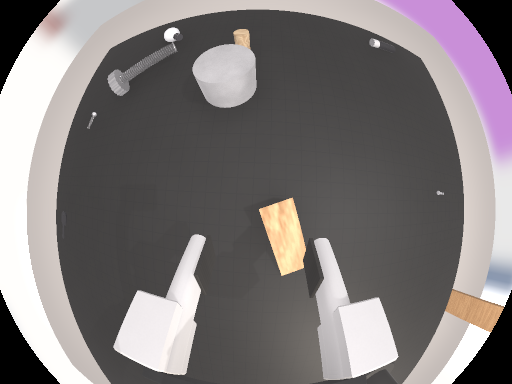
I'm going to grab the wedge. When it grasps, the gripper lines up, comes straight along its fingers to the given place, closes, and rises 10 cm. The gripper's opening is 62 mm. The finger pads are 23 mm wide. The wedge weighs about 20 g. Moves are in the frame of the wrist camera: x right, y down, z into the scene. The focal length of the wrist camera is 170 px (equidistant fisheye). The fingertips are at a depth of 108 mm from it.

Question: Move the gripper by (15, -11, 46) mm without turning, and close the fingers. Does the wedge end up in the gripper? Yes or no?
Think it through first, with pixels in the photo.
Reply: Open fingertips: (240, 220) and (307, 221)
Their height above the table: 15 mm
Way in: clear.
The fingers overlap it by 10 mm from their tips.
Width at the pads: 39 mm
Once gripped, the pads press on it head-on.
Weight: about 20 g
Center of mass: (283, 230)
The pads can hold that.
Answer: Yes

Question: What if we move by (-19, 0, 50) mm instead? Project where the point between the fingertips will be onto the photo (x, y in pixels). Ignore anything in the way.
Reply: (238, 232)

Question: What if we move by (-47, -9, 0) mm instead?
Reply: (191, 234)

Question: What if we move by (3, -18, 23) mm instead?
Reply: (263, 218)

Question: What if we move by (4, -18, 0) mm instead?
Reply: (266, 223)

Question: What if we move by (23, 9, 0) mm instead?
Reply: (293, 261)

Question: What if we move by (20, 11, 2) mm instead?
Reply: (288, 262)

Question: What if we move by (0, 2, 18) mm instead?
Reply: (259, 243)

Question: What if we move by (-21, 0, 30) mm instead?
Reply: (233, 237)
